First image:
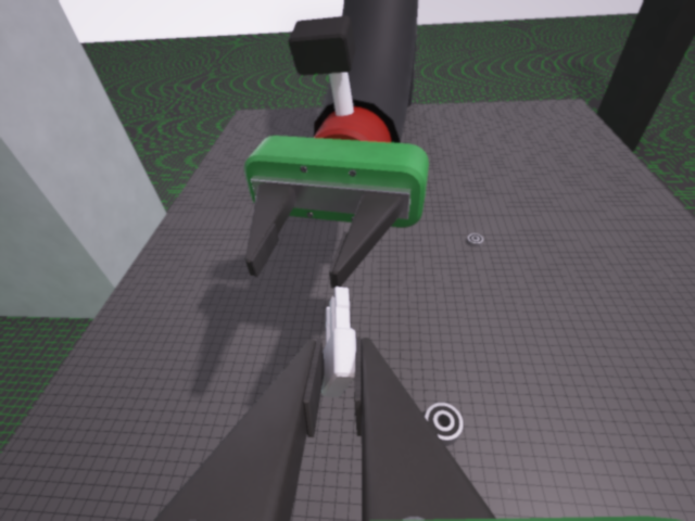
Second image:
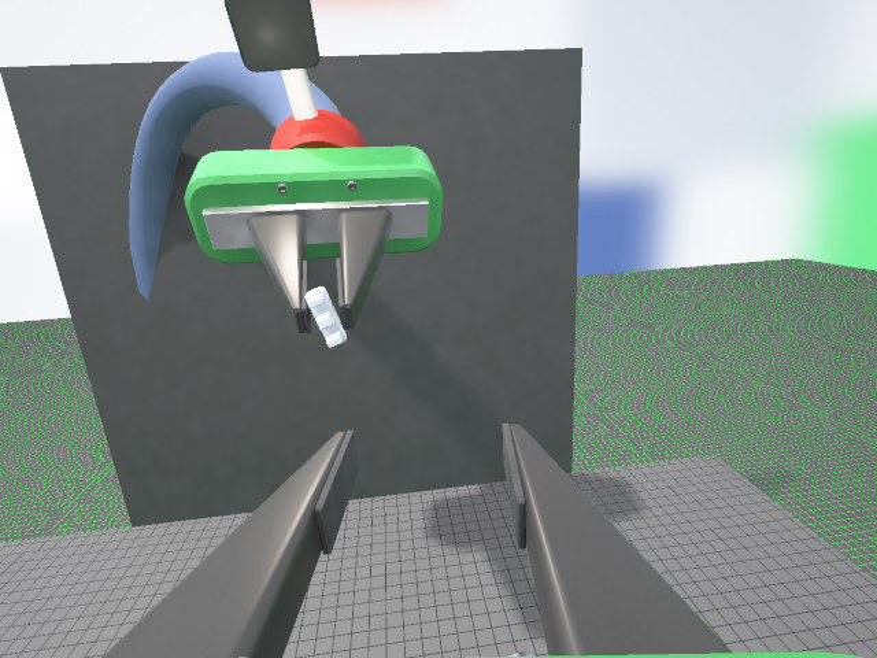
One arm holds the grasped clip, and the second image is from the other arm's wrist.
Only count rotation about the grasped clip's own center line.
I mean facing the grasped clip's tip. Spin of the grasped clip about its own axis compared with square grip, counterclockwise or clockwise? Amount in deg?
counterclockwise, 19°
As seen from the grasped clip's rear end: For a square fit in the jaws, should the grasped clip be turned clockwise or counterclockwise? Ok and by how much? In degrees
counterclockwise, 19°
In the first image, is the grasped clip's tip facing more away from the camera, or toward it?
away
